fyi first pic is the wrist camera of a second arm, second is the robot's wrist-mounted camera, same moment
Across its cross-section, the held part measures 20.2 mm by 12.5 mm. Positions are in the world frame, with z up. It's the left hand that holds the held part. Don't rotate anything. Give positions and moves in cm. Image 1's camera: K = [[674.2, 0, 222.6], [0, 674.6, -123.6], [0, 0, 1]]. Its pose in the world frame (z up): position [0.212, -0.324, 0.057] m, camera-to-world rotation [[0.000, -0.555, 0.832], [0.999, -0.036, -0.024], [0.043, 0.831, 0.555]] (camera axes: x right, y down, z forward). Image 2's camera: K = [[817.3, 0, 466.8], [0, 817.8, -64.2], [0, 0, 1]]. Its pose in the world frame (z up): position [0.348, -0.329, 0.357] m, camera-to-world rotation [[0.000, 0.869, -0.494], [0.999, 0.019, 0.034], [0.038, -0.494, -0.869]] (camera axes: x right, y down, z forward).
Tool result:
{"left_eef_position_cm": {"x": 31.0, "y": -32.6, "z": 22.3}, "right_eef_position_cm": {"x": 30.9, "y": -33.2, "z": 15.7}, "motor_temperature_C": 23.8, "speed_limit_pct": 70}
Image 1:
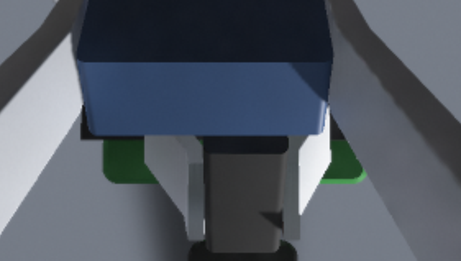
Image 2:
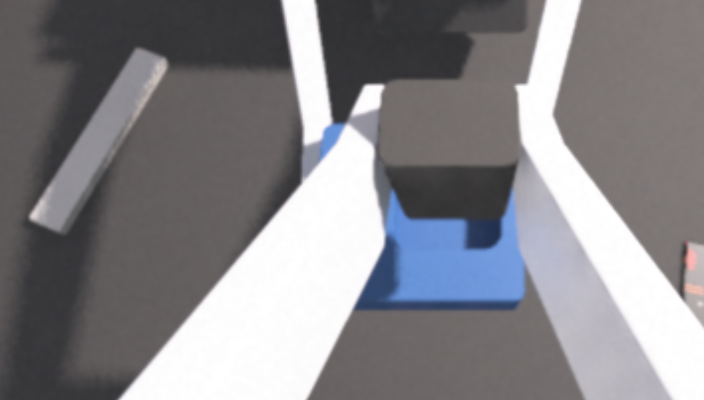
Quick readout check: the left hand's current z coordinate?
22.3

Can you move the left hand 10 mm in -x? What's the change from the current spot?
{"x": -1.0, "y": 0.0, "z": 0.0}
